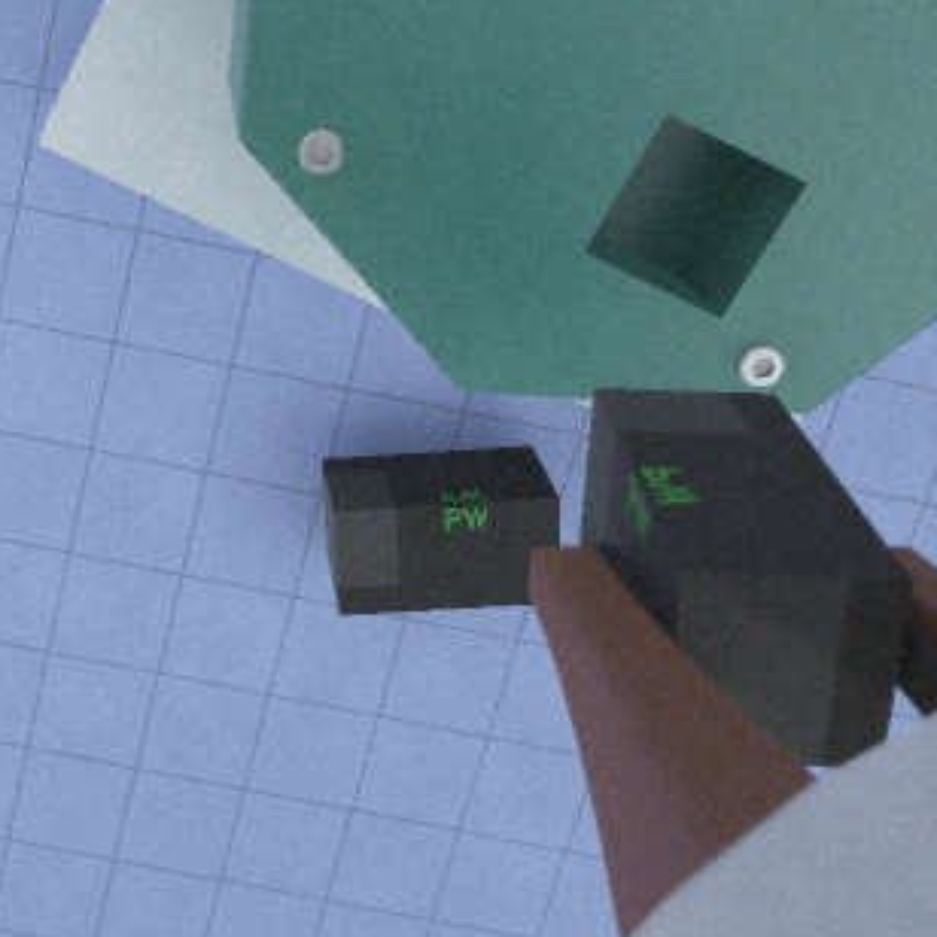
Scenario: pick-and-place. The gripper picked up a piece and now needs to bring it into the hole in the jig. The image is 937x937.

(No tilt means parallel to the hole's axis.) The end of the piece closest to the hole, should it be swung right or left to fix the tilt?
It should be swung left.
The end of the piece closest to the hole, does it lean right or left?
It leans right.
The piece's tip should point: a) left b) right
a
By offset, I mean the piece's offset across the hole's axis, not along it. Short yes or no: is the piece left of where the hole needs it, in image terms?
Yes
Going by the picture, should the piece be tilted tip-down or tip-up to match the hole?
tip-down
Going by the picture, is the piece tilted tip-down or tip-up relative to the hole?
tip-up
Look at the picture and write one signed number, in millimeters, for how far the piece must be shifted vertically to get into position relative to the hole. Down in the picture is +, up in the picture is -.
-16 mm
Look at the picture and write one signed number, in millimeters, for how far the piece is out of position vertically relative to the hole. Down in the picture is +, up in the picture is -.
+16 mm
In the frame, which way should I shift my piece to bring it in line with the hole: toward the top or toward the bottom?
top
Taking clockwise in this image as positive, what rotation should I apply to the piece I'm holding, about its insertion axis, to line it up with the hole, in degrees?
+26.1°
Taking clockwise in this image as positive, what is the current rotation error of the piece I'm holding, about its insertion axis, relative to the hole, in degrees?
-26.1°
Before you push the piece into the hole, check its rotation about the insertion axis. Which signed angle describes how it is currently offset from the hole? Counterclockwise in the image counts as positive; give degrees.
+26.1°
